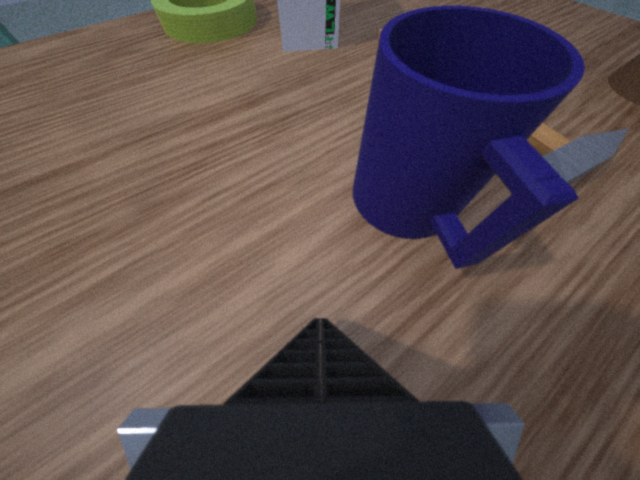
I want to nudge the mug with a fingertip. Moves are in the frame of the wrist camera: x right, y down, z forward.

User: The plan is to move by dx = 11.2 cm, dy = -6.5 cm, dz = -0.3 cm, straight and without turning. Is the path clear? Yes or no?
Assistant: No
